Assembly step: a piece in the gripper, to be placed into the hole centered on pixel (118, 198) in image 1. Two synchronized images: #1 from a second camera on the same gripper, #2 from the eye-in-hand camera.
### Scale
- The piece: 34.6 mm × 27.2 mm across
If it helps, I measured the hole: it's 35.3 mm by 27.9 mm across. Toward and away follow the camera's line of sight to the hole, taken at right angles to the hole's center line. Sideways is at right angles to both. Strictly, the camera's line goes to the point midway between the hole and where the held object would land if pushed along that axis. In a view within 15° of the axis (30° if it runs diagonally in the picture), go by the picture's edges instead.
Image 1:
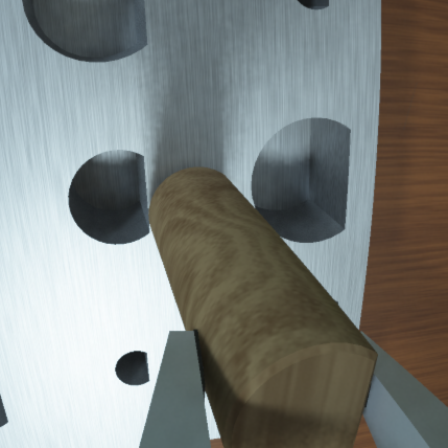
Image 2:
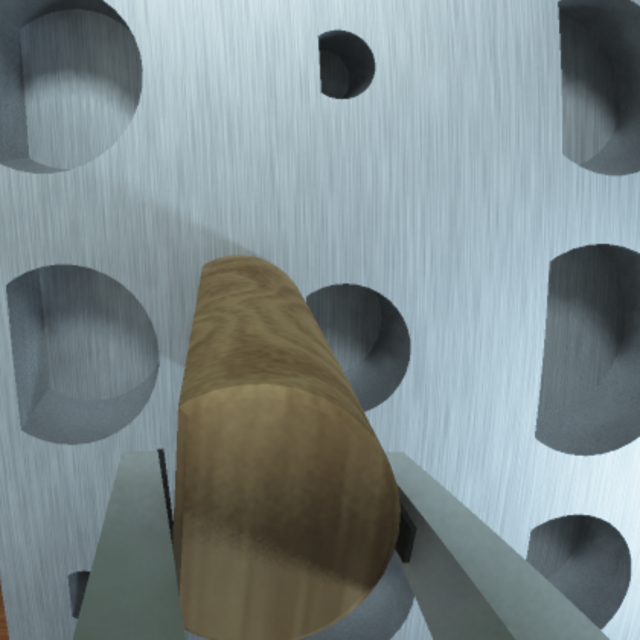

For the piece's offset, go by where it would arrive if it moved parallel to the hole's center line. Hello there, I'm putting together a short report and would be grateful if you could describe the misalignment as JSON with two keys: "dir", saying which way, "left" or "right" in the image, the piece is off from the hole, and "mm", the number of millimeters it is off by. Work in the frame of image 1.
{"dir": "right", "mm": 23.8}

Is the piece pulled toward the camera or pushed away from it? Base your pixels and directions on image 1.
pushed

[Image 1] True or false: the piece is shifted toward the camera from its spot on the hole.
False

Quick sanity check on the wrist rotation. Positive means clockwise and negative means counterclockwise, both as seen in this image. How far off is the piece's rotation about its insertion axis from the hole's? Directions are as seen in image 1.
4°
